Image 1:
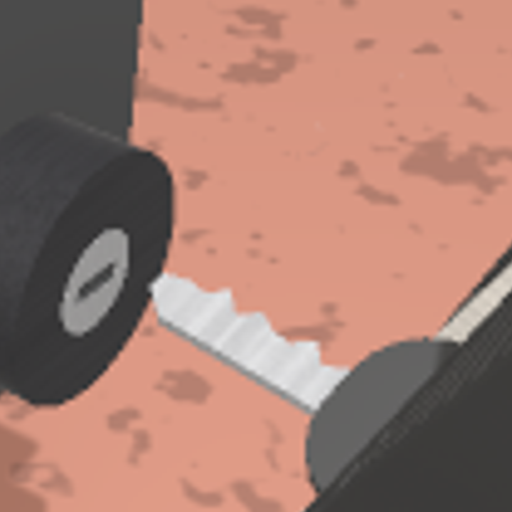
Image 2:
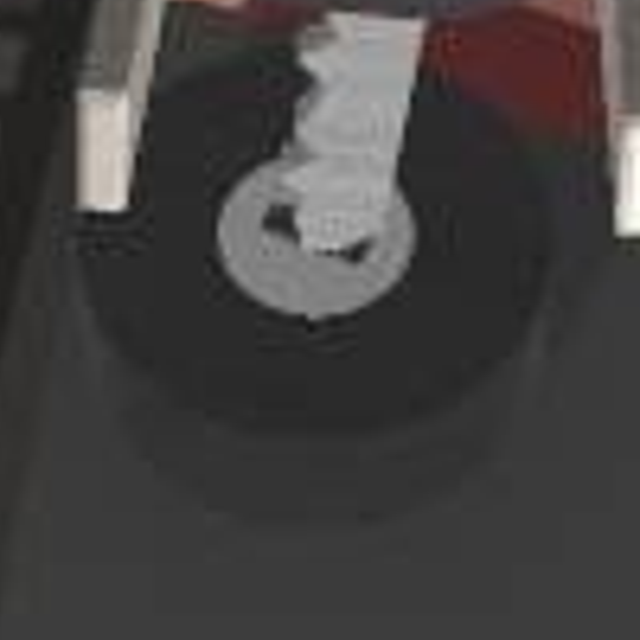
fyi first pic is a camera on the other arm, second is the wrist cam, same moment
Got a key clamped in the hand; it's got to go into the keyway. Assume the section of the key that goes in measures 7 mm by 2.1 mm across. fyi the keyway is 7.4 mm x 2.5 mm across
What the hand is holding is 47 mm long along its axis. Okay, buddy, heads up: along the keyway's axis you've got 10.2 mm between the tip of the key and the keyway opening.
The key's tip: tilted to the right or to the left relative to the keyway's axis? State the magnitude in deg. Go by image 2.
5.7 degrees left
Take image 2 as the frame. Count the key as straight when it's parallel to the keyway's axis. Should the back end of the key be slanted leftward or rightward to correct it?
It should be slanted leftward.
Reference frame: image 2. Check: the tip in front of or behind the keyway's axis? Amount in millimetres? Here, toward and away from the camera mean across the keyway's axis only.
6.7 mm in front
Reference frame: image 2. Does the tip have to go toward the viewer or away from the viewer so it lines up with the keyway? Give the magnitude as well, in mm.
6.7 mm away
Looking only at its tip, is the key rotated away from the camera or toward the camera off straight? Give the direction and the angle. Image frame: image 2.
Toward the camera, 2.2°
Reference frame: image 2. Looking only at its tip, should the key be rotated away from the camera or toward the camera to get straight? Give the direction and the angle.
Away from the camera, 2.2°
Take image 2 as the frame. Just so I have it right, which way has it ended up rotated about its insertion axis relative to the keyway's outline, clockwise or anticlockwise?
Anticlockwise
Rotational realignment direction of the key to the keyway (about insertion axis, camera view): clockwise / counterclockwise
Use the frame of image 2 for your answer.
clockwise
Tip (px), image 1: (157, 285)
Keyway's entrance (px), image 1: (95, 282)
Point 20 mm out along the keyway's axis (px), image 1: (242, 347)
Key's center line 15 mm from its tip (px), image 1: (265, 349)
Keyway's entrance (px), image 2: (316, 233)
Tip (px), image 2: (322, 236)
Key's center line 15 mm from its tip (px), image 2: (348, 94)
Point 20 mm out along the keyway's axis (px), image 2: (316, 60)
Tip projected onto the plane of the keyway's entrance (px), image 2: (321, 318)
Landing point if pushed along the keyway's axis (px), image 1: (82, 252)
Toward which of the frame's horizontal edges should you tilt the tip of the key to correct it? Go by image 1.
Toward the bottom edge
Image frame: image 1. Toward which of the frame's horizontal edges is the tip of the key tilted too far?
Toward the top edge
